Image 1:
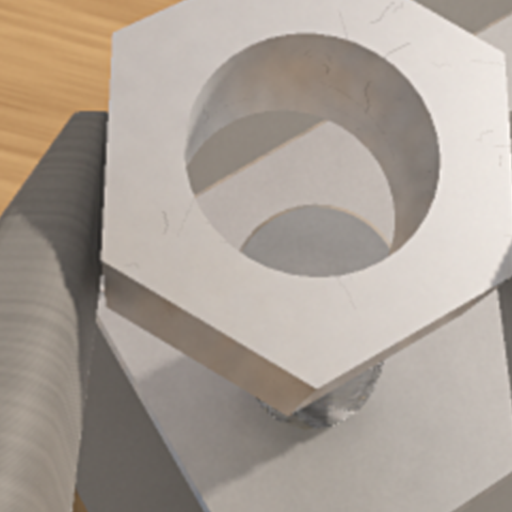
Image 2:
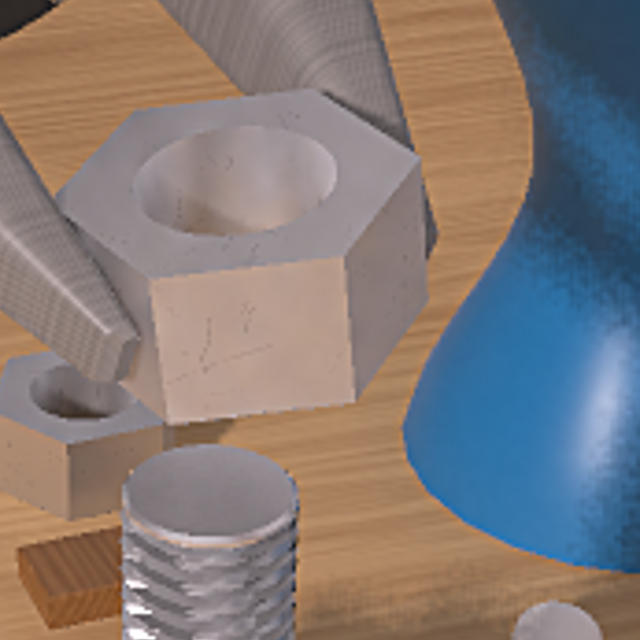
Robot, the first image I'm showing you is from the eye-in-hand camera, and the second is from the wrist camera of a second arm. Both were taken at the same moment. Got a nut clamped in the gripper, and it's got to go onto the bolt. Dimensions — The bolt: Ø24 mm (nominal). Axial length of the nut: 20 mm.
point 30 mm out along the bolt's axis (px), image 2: (213, 283)
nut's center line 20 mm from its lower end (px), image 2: (234, 182)
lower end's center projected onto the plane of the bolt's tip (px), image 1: (288, 267)
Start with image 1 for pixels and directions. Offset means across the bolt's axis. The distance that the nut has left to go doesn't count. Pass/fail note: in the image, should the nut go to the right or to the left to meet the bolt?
To the right
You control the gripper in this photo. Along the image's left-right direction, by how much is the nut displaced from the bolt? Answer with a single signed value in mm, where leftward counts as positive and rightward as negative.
+3.8 mm
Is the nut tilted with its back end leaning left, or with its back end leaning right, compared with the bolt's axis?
right
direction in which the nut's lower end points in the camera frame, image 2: [0.09, 0.72, 0.69]
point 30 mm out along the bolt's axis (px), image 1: (322, 221)
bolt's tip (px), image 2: (210, 489)
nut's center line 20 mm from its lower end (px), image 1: (313, 152)
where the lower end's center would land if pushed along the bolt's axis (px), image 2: (245, 490)
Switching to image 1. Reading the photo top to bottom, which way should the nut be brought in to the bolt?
Toward the bottom
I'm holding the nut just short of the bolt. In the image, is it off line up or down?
up
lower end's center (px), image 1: (286, 212)
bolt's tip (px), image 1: (317, 287)
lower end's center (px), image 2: (250, 324)
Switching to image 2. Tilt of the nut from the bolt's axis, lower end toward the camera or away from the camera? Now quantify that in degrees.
away, 4°
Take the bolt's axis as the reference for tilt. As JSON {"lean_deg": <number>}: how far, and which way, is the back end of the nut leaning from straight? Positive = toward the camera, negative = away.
{"lean_deg": 4}
